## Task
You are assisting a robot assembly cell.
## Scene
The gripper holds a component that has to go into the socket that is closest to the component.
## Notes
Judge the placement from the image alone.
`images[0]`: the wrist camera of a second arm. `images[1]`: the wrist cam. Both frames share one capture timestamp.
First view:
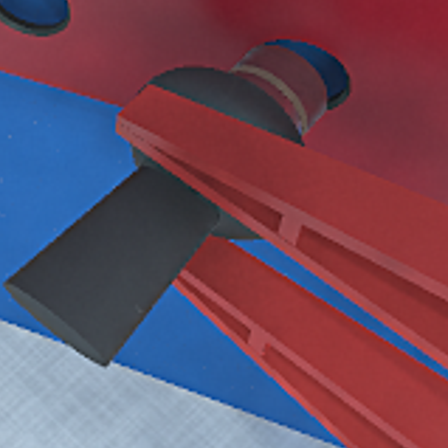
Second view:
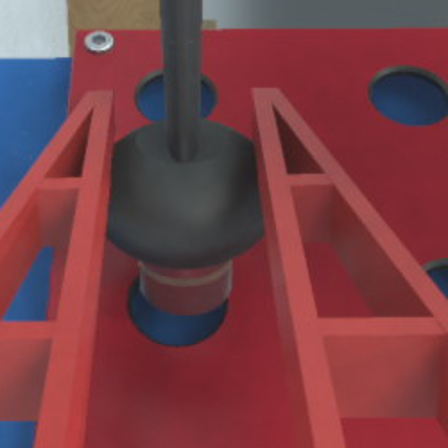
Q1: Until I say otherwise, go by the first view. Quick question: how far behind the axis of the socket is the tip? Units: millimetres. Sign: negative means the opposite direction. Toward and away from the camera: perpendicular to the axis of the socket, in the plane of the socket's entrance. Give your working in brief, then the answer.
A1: The first view: tip at (287, 80), socket at (296, 77)
The second view: tip at (185, 286), socket at (177, 300)
Let g be the gap along the axis, d the offset away from the first view's camera, and s the offset to the right in the first view
s ≈ -1.2 mm
In the first view it looks 1.0 mm out along the axis: 0.76 g + 0.65 d = 1.0
In the second view it looks 1.4 mm across the axis (right is positive): -1.0 d - 0.05 s = 1.4
Solving: g = 2.5 mm, d = -1.3 mm
Answer: -1.3

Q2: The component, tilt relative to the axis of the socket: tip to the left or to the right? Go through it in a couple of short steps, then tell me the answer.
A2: Tip at (287, 80)
50 mm back along its center line: (85, 290)
If it were straight, that would be at (192, 345)
The difference has a component of 120.3 px to the left
At about 7.33 px/mm, that's 120.3 / 7.33 = 16.4 mm
Its tail end leans asin(16.4 / 50) = 19° that way, so its tip points to the right
Answer: right

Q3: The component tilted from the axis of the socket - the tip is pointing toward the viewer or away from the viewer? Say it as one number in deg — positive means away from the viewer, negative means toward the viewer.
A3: -2
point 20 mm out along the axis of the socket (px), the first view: (263, 172)
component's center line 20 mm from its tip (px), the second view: (184, 184)
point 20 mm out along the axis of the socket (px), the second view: (177, 229)
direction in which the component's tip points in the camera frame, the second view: [0.03, 0.91, 0.42]
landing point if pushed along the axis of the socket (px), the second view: (185, 295)
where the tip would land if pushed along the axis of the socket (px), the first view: (291, 69)
